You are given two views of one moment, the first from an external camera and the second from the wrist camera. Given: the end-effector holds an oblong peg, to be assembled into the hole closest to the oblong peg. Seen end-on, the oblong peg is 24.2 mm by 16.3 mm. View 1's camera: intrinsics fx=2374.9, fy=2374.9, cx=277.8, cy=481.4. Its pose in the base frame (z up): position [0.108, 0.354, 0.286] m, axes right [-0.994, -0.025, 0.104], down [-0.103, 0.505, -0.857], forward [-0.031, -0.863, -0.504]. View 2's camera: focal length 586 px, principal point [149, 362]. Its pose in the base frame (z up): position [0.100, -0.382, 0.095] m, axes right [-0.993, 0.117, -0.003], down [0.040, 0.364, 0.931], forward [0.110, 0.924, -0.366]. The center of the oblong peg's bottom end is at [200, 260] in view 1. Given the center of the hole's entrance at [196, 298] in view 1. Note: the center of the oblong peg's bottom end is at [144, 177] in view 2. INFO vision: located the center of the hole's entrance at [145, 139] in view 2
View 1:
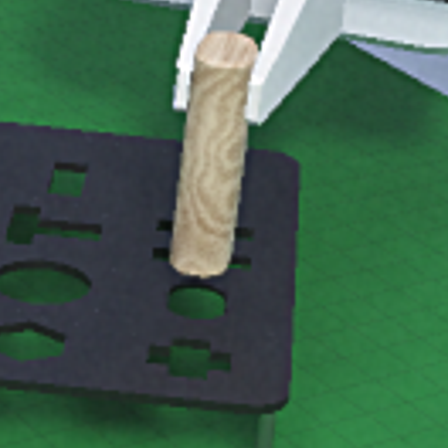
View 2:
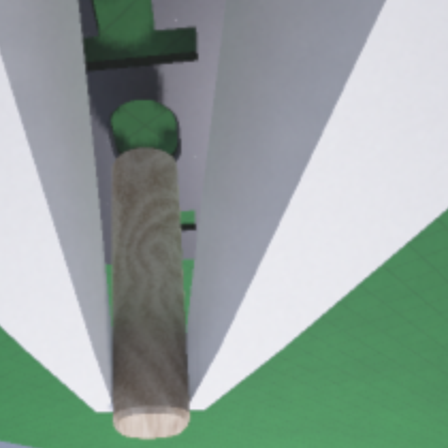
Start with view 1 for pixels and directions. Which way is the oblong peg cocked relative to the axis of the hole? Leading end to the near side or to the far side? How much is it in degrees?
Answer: 2° to the far side
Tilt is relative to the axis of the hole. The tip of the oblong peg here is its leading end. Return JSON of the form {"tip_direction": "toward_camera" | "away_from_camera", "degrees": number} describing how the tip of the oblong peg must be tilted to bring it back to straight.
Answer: {"tip_direction": "toward_camera", "degrees": 2}
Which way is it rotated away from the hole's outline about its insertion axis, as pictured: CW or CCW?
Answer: CW
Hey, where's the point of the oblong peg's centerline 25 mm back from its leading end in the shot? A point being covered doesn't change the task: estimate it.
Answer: [210, 180]
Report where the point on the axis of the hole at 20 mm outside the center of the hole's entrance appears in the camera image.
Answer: [203, 234]
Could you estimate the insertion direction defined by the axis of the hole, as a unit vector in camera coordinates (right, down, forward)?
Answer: [-0.10, 0.86, 0.50]
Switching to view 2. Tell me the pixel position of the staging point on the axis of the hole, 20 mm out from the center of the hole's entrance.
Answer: [144, 202]
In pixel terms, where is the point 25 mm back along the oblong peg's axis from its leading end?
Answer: [147, 263]
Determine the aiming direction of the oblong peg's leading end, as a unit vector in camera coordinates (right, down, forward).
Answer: [-0.03, -0.94, 0.34]
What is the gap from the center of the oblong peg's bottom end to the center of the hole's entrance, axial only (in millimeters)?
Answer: 12.1
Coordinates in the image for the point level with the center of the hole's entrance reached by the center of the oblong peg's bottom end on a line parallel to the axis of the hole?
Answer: [144, 139]
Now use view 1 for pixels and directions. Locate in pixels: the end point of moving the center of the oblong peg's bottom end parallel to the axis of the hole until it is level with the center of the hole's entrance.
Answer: [196, 298]
